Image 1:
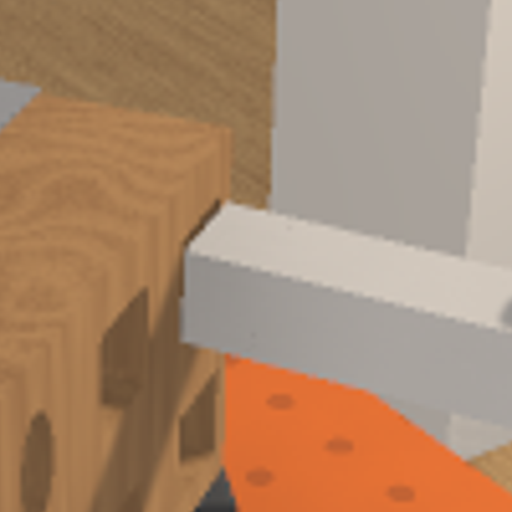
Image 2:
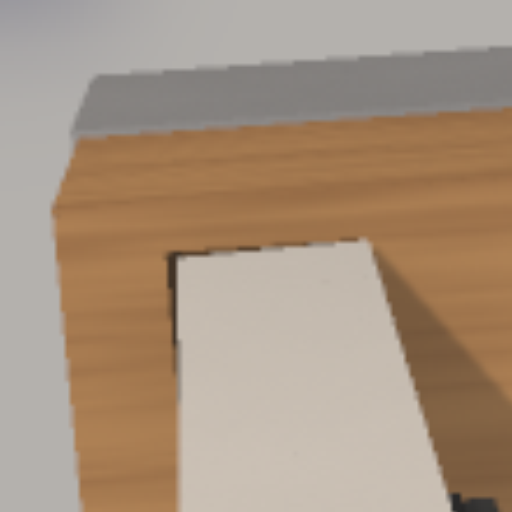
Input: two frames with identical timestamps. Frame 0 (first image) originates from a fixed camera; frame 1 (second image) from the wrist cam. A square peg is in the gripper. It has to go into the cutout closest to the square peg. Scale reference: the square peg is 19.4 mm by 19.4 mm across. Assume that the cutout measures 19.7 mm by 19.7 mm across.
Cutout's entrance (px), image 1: [200, 264]
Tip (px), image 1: [204, 271]
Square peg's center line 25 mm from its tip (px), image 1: [330, 303]
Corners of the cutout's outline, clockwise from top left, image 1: [220, 194], [218, 285], [180, 335], [181, 242]
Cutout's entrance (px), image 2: [268, 339]
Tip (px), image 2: [280, 340]
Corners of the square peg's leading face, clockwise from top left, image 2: [177, 258], [368, 239], [380, 419], [195, 437]
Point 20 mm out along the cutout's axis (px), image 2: [270, 395]
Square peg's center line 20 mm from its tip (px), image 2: [290, 403]
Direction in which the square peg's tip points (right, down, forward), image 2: [-0.03, -0.35, 0.94]
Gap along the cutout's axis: 1 mm
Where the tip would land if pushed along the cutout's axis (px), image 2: [280, 338]
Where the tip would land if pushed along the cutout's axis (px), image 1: [200, 270]
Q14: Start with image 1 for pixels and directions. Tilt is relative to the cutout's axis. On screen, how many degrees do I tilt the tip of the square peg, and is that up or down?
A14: 2°, down
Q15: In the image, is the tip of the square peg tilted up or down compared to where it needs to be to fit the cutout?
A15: up
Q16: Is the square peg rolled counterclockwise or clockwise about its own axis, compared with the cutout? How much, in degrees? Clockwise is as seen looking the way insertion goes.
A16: 1° counterclockwise
